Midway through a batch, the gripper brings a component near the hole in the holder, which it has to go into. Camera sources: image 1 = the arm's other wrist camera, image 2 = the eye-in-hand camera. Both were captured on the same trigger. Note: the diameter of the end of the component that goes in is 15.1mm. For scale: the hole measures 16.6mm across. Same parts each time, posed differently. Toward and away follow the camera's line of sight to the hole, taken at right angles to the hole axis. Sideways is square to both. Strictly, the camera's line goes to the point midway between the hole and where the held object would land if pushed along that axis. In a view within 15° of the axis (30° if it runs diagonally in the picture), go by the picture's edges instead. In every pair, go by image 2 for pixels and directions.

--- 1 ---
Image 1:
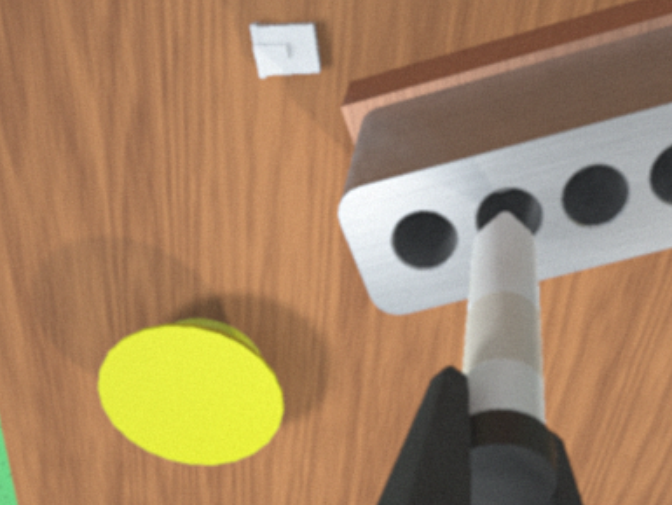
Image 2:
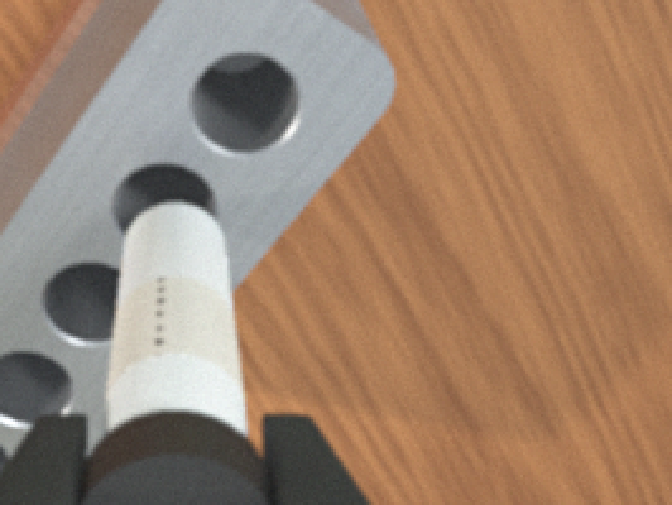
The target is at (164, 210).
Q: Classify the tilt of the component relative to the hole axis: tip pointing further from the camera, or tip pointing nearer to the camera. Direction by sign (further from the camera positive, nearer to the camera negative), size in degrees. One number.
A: 7.9

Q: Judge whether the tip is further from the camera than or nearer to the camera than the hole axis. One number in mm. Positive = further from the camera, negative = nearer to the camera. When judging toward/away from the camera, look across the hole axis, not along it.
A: 0.1

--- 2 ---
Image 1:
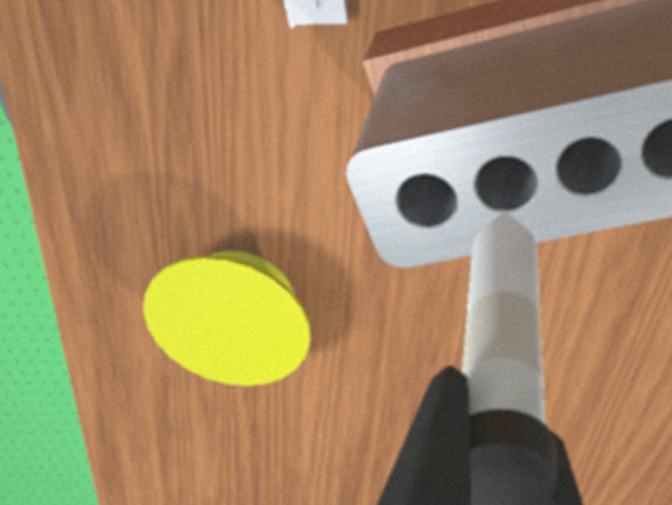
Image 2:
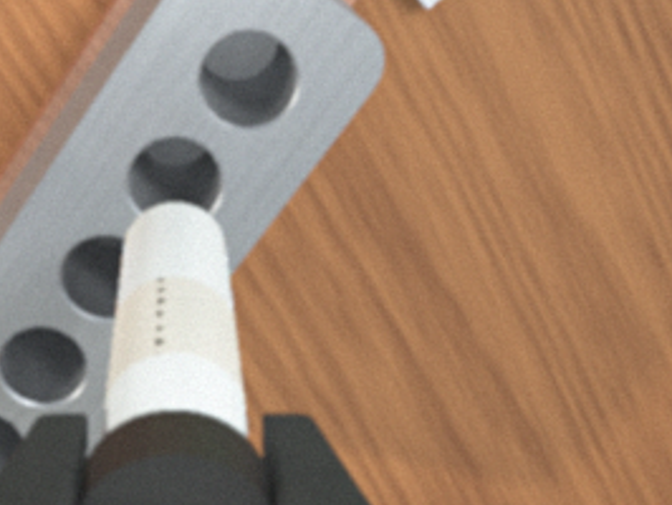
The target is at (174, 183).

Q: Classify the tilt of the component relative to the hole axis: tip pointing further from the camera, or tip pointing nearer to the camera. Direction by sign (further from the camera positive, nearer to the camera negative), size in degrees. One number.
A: 0.0

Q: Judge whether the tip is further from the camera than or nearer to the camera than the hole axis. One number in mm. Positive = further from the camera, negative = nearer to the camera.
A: 0.0

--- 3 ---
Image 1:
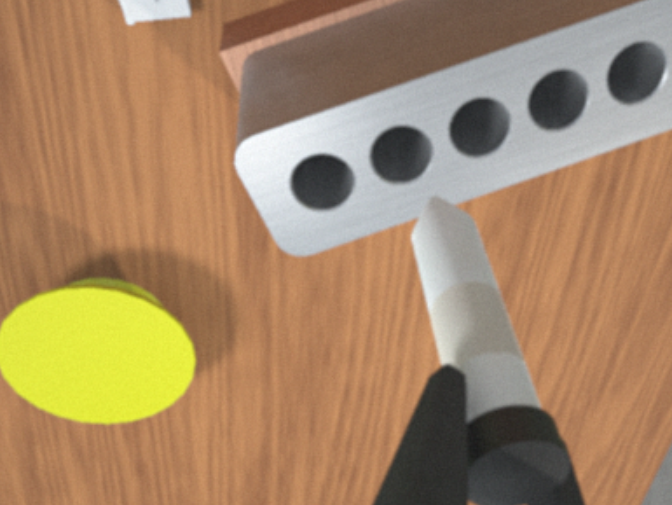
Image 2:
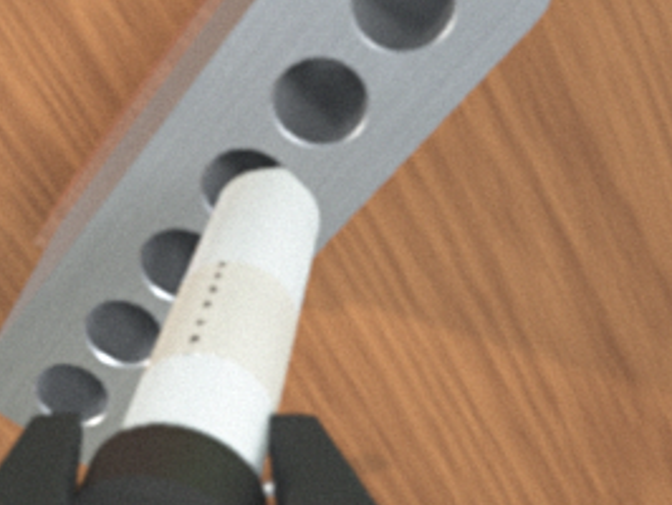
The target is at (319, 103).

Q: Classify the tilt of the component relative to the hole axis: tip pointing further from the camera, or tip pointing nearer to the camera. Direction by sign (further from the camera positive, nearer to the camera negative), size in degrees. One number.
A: 3.0

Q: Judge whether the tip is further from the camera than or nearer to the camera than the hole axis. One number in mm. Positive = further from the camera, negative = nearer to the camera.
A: 2.8

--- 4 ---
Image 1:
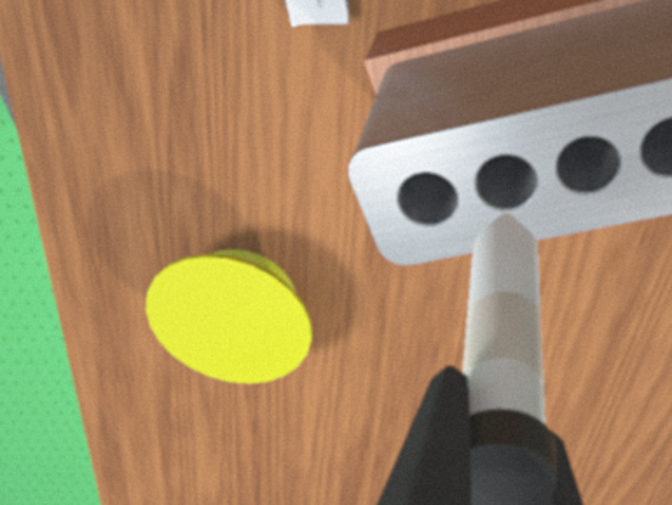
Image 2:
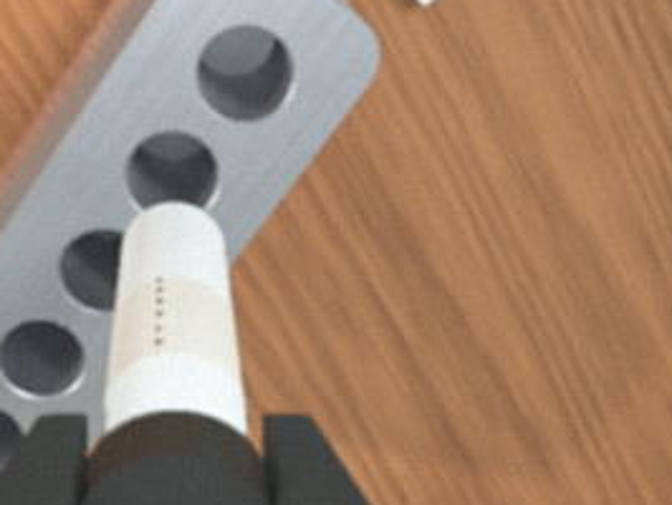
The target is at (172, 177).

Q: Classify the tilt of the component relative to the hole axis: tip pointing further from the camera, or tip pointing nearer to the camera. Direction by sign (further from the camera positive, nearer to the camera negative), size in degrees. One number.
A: 0.0

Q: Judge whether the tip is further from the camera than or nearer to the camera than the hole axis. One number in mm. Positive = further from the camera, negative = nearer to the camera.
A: 0.4

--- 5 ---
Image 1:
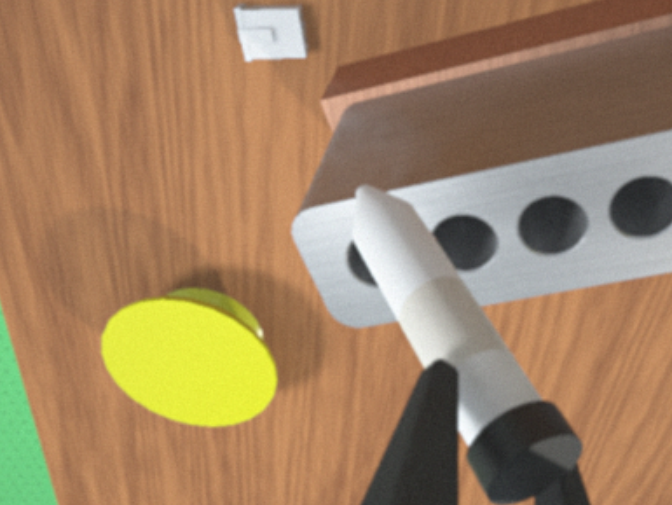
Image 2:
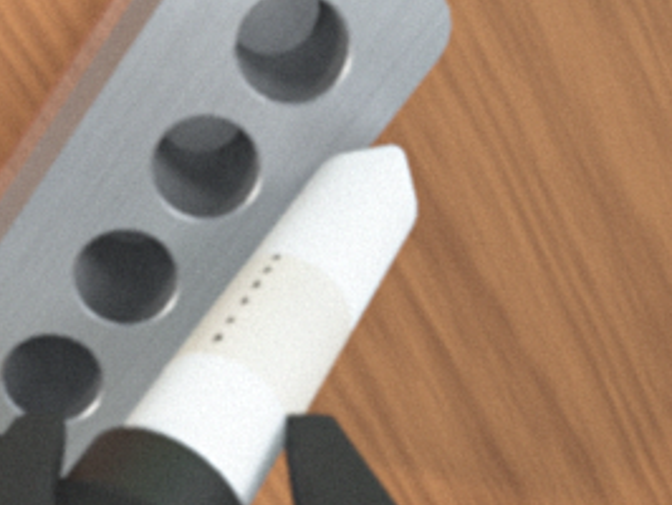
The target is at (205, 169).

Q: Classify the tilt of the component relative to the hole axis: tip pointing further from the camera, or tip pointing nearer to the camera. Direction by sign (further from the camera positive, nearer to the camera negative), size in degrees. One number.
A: -1.7
